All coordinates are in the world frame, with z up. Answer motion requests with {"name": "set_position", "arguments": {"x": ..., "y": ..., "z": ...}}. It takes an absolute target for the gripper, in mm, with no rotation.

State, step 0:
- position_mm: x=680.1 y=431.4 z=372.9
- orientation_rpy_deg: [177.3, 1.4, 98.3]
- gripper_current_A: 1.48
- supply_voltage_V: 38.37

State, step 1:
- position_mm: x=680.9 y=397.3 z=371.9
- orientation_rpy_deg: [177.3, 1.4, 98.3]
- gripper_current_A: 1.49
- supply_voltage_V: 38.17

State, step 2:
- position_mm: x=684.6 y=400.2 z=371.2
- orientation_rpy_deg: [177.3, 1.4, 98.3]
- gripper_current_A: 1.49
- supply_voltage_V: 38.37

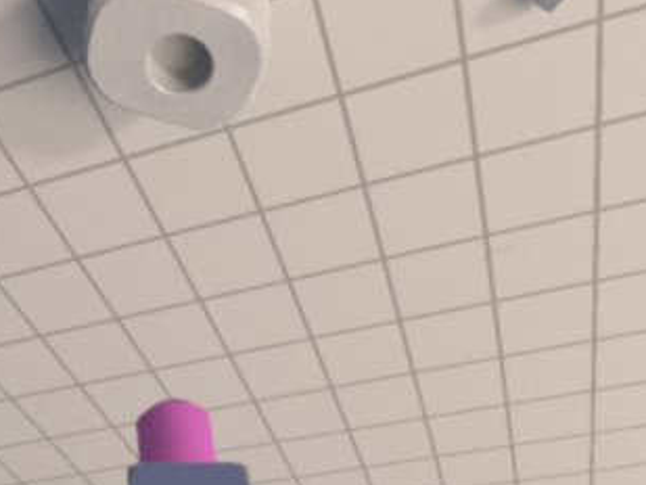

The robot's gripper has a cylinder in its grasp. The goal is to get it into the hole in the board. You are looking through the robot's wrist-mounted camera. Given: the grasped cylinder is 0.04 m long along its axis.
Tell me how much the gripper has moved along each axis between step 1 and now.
x=3.7 y=2.9 z=-0.7
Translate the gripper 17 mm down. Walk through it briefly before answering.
Now at x=684.6 y=400.2 z=371.2
Move by x=0.0 y=0.0 z=-17.0
x: 684.6 + 0.0 = 684.6
y: 400.2 + 0.0 = 400.2
z: 371.2 - 17.0 = 354.2
Final answer: {"name": "set_position", "arguments": {"x": 684.6, "y": 400.2, "z": 354.2}}
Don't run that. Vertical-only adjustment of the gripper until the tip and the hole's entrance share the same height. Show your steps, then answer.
Now at x=684.6 y=400.2 z=371.2
Move by x=0.0 y=0.0 z=-79.6
x: 684.6 + 0.0 = 684.6
y: 400.2 + 0.0 = 400.2
z: 371.2 - 79.6 = 291.6
Final answer: {"name": "set_position", "arguments": {"x": 684.6, "y": 400.2, "z": 291.6}}
